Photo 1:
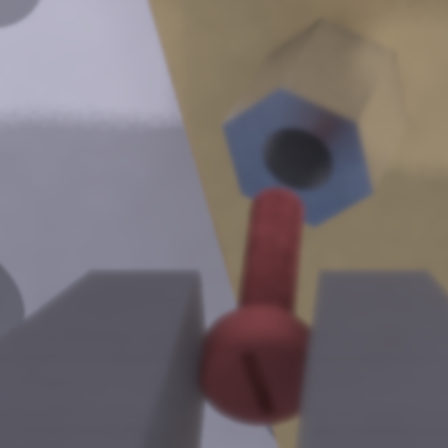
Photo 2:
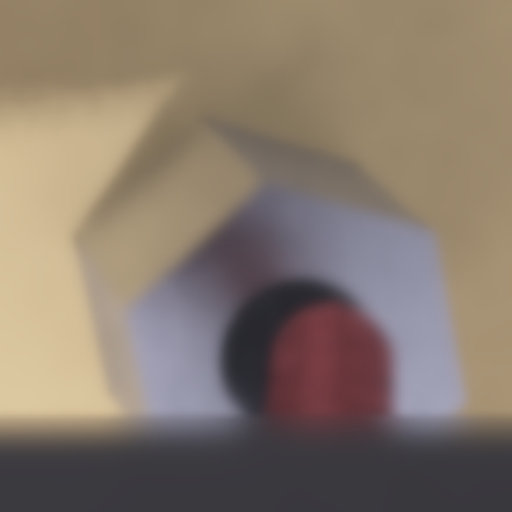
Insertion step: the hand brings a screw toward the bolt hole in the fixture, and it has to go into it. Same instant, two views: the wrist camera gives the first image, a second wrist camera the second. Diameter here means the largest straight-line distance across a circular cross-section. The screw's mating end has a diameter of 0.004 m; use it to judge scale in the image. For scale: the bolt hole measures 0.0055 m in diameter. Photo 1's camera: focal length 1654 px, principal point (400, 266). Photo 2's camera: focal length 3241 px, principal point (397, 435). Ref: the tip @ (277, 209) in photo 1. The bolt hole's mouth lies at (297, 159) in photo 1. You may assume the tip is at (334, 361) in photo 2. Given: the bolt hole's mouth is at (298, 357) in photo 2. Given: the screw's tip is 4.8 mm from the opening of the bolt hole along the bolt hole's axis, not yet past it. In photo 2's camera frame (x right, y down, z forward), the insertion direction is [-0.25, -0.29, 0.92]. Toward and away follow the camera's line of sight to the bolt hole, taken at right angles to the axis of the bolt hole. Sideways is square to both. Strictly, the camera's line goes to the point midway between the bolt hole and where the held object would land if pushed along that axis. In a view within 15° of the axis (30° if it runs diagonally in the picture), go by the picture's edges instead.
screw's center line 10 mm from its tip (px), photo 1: (268, 291)
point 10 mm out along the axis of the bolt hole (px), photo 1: (254, 237)
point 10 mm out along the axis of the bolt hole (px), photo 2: (372, 446)
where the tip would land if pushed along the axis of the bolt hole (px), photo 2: (300, 322)
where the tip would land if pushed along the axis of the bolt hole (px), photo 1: (297, 172)
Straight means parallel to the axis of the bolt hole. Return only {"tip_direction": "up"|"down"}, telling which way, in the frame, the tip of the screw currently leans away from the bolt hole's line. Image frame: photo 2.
{"tip_direction": "up"}
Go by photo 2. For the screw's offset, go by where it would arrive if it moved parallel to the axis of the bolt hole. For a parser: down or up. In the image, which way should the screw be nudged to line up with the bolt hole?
down
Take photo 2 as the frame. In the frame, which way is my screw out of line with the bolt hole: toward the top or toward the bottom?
top
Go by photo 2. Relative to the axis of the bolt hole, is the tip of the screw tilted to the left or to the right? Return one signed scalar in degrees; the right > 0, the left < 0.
14.6
